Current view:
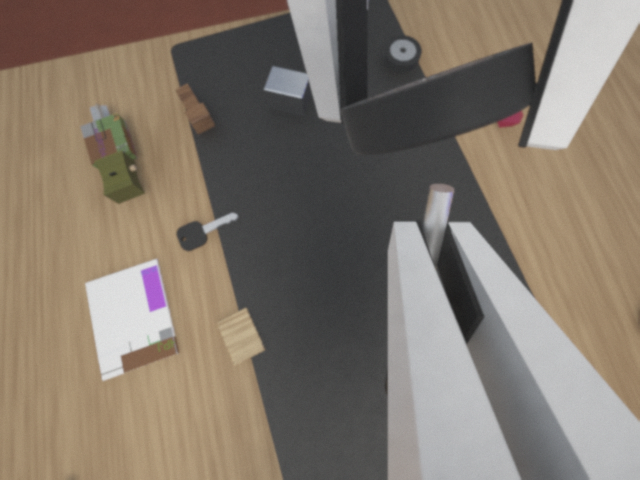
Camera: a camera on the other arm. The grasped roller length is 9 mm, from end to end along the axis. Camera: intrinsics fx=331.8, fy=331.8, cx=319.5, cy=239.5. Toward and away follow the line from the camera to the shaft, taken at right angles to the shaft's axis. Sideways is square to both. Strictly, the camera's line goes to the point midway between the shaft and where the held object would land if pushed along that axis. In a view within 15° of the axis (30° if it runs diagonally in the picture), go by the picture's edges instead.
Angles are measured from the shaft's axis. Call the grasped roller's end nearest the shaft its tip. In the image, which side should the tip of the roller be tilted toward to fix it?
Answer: Left
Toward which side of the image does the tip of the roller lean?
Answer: Right
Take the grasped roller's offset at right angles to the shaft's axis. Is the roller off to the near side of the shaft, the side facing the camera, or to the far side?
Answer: near
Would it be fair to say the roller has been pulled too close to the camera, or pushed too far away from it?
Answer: pulled
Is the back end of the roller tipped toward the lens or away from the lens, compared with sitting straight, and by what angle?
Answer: Away from the lens, 2°
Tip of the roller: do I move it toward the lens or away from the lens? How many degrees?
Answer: Away from the lens, 2°
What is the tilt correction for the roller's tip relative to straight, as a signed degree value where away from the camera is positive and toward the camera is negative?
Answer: +2°
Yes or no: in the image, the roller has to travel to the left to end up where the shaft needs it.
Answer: No
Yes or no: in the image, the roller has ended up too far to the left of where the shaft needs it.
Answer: Yes
